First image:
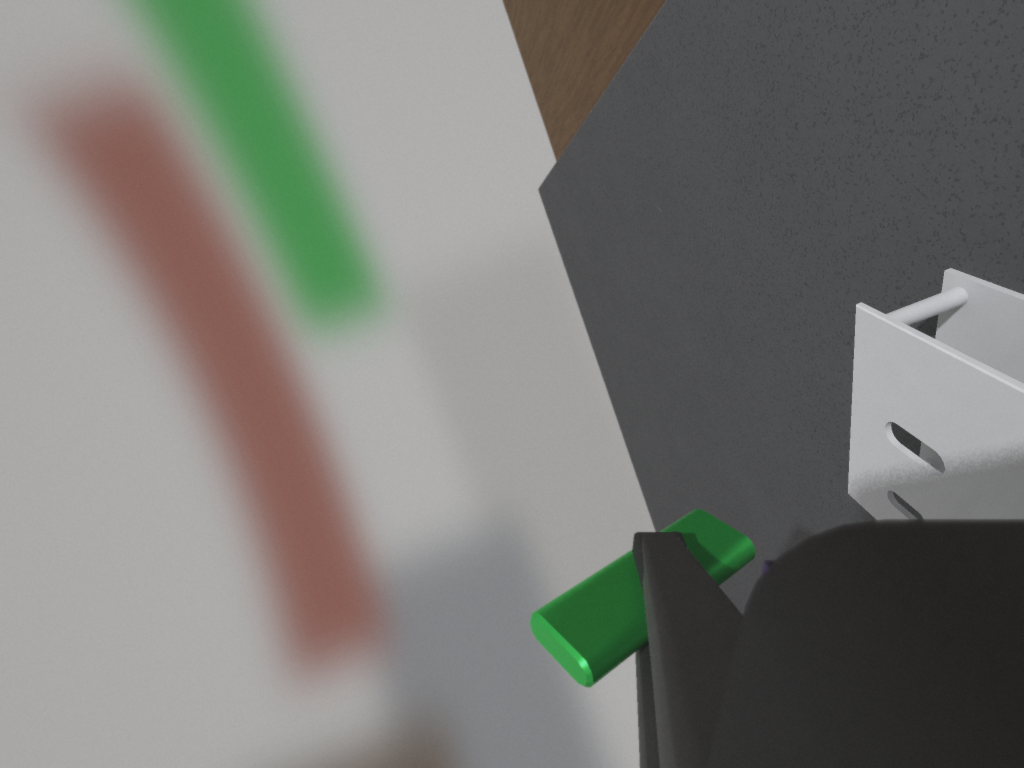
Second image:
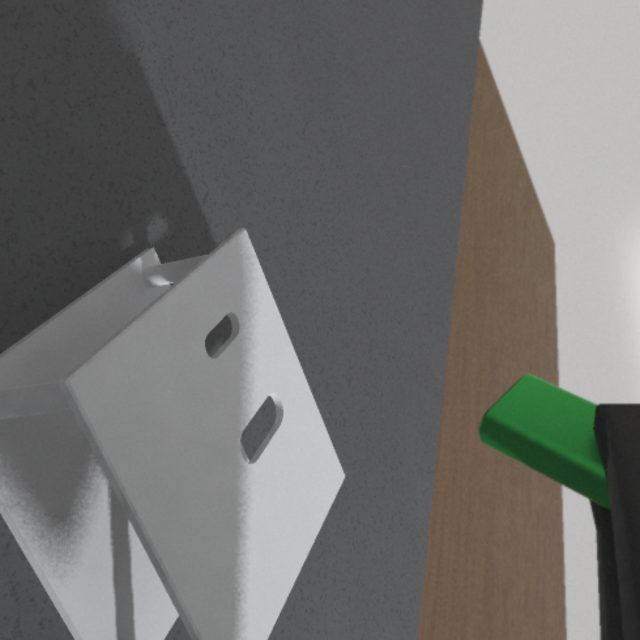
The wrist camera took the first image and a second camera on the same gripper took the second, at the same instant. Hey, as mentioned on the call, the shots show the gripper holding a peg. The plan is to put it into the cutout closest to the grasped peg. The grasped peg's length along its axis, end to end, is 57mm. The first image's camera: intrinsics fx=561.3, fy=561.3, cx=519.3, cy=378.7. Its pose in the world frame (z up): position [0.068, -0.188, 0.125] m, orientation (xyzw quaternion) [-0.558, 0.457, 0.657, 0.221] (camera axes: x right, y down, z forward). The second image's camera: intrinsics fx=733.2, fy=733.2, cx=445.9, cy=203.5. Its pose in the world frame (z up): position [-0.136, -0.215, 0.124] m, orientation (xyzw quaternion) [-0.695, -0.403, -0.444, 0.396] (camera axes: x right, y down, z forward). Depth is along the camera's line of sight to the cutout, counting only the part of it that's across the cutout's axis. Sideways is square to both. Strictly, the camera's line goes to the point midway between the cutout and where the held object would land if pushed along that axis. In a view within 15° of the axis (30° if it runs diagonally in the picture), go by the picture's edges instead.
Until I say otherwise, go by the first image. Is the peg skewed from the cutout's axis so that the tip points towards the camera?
No
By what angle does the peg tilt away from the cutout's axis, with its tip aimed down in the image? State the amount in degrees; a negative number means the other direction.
-9
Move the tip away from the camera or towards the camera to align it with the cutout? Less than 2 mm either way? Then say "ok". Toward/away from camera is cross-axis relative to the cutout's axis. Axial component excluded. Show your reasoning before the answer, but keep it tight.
The first image: tip at (723, 532), cutout at (913, 447)
The second image: tip at (503, 405), cutout at (262, 427)
Let g be the gap along the axis, d the offset away from the first image's camera, and s the offset downward in the first image
s ≈ 2.2 mm
In the first image it looks 46.7 mm out along the axis: 0.85 g + 0.53 d = 46.7
In the second image it looks 1.4 mm across the axis (down is positive): -1.0 d - 0.05 s = 1.4
Solving: g = 55.9 mm, d = -1.5 mm
Final answer: ok
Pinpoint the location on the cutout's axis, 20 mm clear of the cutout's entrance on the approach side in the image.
(844, 475)
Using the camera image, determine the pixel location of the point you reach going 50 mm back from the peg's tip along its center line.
(581, 633)
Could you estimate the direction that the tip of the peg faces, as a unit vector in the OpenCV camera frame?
[0.79, -0.27, 0.55]
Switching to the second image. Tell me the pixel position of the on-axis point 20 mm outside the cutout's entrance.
(343, 417)
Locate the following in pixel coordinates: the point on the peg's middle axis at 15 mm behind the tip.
(571, 438)
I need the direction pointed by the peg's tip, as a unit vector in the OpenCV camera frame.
[-0.80, -0.26, 0.54]
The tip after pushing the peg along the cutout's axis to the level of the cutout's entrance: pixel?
(257, 434)
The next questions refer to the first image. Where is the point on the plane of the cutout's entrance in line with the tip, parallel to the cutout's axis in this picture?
(921, 454)
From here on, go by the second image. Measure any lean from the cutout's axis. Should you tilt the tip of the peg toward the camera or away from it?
toward
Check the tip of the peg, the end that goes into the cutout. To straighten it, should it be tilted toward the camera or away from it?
Toward the camera
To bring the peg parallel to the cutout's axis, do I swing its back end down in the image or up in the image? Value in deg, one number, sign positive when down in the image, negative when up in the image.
-29
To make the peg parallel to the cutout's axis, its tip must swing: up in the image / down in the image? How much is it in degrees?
Down, 29°
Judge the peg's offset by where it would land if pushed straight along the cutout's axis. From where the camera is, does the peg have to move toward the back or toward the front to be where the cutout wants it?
back
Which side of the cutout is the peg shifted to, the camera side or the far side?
The camera side, 2.3 mm.
